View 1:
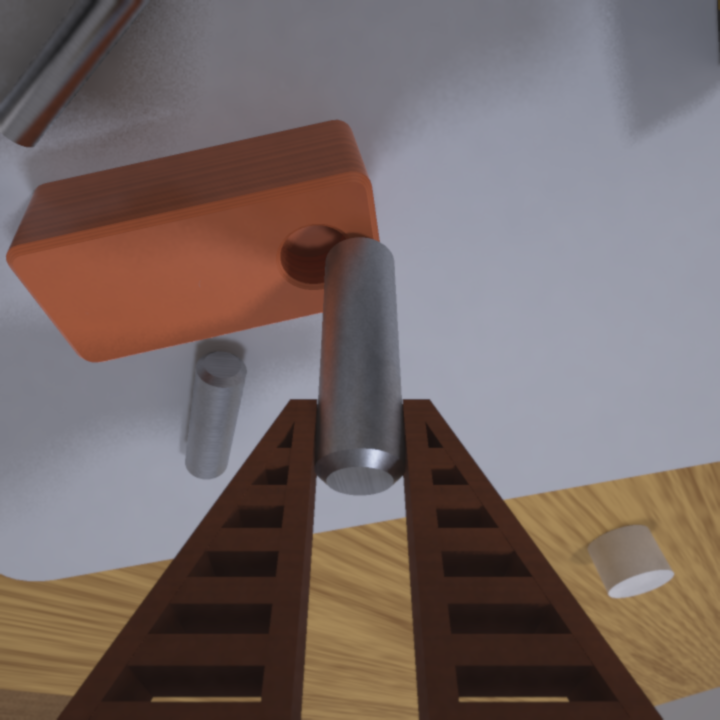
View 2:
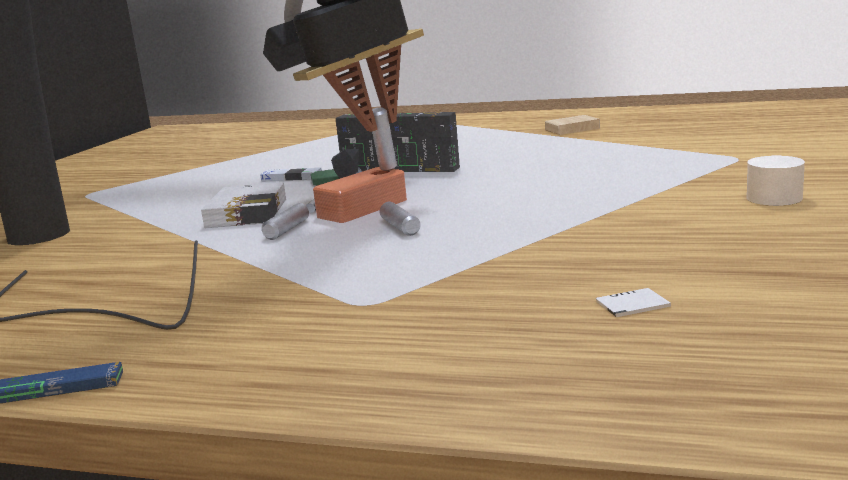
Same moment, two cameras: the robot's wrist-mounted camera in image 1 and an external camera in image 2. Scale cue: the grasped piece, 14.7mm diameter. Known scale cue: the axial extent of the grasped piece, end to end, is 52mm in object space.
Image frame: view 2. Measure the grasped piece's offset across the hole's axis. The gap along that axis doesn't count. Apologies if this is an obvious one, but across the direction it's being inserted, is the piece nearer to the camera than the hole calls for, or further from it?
further

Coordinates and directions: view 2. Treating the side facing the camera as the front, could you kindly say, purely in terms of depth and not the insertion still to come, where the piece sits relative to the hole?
Behind it

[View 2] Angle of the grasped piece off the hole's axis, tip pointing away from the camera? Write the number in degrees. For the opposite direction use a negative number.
11

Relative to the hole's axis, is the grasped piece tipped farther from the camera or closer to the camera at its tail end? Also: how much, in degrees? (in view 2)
11° closer

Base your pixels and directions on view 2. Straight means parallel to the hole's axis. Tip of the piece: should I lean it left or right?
Left.
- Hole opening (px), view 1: [316, 258]
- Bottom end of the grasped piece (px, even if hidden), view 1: [359, 257]
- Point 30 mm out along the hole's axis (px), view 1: [335, 358]
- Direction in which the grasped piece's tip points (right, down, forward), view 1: [0.00, -0.80, 0.60]
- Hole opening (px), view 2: [379, 172]
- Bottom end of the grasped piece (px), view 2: [388, 168]
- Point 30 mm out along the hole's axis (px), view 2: [375, 136]
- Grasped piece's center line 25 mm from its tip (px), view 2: [383, 140]
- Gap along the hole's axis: 0.1 cm
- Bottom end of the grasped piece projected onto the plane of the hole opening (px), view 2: [388, 169]
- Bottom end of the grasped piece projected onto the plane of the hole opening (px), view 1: [359, 254]

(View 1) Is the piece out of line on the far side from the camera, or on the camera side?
On the far side from the camera, 2 mm.

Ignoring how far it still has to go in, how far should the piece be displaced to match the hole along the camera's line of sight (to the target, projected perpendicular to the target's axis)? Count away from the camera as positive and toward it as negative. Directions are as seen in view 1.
-2 mm
